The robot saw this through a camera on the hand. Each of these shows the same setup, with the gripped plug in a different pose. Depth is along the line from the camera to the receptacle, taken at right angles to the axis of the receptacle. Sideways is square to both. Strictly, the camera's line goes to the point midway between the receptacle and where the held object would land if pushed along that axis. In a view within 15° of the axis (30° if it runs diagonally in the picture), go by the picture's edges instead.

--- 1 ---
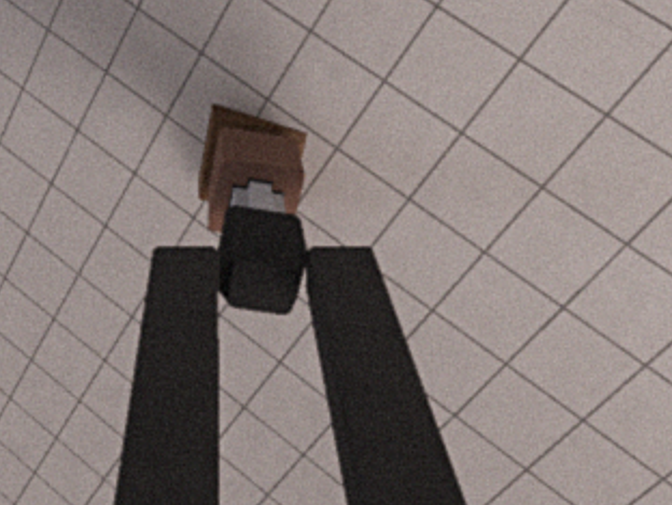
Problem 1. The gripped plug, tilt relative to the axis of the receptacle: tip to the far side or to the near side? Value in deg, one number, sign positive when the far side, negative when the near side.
0
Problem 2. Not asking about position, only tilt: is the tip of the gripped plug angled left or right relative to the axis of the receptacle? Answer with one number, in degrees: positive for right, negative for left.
0
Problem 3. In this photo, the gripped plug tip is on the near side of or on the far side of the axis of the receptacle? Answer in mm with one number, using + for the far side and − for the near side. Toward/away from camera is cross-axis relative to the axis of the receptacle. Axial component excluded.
0
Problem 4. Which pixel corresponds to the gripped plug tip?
[255, 202]
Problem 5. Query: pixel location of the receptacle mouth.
[255, 202]

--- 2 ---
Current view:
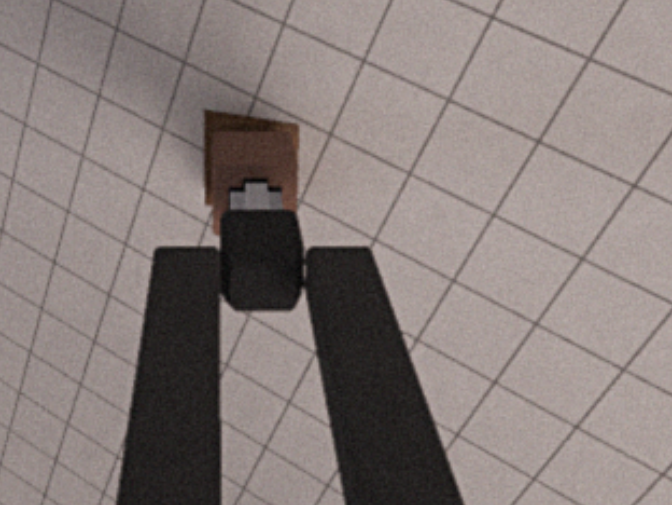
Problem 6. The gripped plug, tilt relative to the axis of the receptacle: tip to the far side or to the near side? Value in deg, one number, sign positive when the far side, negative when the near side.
0
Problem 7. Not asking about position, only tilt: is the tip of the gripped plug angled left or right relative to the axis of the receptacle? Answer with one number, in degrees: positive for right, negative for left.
0
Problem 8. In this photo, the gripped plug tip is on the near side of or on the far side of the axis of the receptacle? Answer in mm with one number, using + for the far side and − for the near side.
0
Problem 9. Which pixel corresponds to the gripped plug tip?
[255, 203]
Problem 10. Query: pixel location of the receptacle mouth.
[255, 200]

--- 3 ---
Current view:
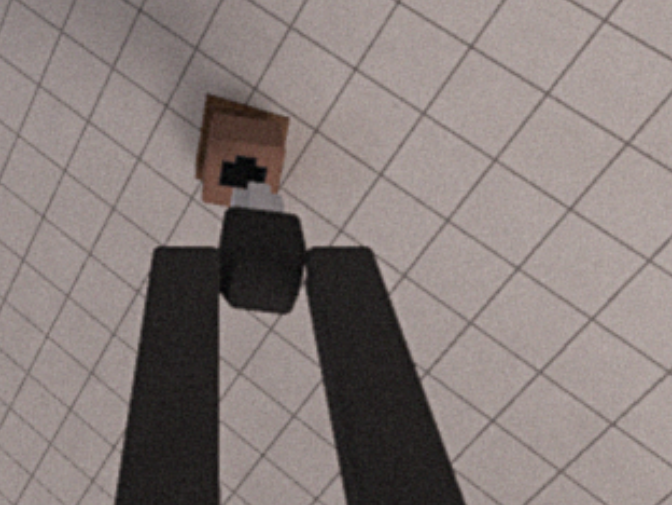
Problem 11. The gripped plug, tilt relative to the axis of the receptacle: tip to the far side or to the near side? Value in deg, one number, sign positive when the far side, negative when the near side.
-2
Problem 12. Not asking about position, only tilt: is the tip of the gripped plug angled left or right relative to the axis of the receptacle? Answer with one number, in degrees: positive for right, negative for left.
-1
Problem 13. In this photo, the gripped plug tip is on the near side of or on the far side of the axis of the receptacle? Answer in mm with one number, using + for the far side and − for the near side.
-4
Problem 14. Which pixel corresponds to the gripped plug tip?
[255, 203]
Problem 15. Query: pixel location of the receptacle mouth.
[243, 176]

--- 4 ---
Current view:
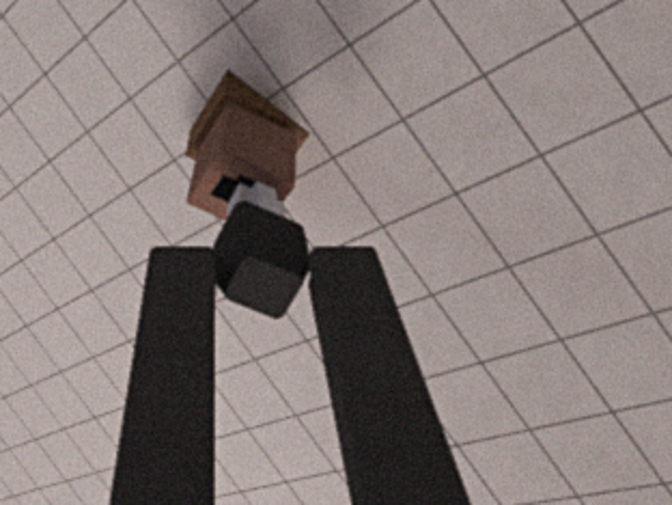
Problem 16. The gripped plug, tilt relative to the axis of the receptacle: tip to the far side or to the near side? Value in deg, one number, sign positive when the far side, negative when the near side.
15
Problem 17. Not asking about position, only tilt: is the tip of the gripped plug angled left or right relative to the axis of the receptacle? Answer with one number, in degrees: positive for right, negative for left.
-6
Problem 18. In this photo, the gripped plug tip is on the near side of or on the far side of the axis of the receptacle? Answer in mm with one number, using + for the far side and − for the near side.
1
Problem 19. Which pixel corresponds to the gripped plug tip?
[255, 203]
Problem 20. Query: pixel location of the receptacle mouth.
[239, 194]

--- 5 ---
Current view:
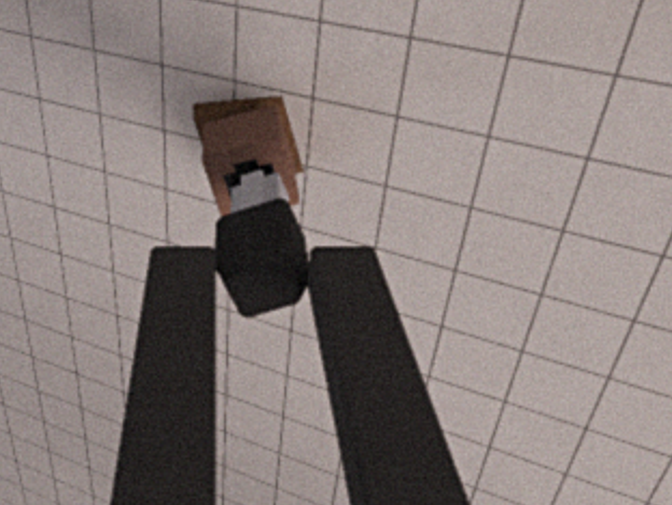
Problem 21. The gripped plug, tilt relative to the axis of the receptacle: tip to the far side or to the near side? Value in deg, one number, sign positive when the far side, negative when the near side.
-4
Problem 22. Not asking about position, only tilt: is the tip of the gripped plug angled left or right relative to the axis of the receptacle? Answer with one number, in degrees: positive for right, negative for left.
1
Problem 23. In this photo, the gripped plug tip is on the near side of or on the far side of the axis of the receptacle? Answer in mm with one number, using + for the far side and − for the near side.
-2
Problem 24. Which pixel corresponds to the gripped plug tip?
[259, 190]
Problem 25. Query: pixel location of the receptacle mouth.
[251, 181]

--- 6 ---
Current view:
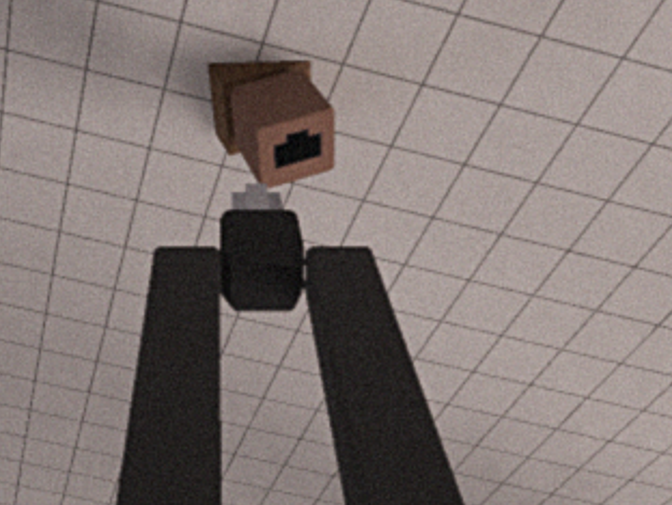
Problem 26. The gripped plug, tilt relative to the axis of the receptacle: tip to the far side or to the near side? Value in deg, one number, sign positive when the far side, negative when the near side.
20
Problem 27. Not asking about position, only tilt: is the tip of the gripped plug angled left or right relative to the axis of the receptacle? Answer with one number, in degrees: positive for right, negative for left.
10
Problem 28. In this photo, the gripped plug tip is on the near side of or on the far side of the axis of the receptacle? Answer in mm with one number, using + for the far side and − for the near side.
1
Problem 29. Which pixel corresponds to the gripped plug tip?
[255, 203]
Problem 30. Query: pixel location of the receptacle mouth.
[297, 150]

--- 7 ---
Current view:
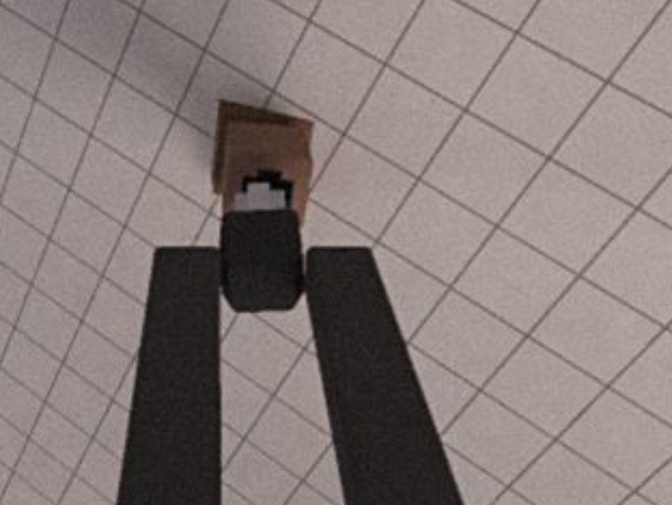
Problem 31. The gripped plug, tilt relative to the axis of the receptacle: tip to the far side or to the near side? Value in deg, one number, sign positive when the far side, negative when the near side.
1
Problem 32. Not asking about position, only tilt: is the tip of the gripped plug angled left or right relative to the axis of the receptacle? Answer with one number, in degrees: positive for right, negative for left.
2
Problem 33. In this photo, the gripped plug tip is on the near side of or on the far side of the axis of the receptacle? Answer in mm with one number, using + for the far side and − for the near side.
1
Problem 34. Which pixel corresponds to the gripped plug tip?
[260, 204]
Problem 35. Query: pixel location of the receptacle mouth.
[267, 192]

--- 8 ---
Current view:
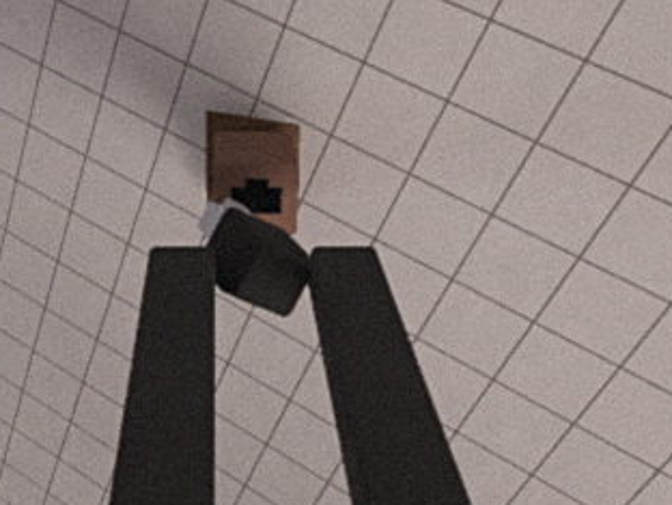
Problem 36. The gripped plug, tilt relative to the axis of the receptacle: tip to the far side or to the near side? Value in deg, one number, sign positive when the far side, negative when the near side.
7
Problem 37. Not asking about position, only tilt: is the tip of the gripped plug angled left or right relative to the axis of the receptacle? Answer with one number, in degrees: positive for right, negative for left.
-17
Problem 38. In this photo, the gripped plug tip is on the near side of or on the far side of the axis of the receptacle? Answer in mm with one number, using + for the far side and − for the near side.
2
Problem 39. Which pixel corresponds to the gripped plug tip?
[223, 221]
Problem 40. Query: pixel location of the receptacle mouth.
[256, 200]
